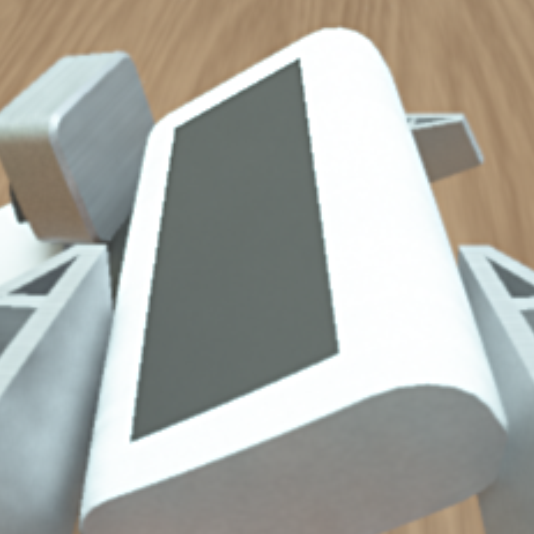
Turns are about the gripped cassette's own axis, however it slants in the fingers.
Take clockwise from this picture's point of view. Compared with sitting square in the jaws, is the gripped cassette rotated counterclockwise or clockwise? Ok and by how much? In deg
30° counterclockwise

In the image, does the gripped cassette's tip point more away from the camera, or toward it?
Away
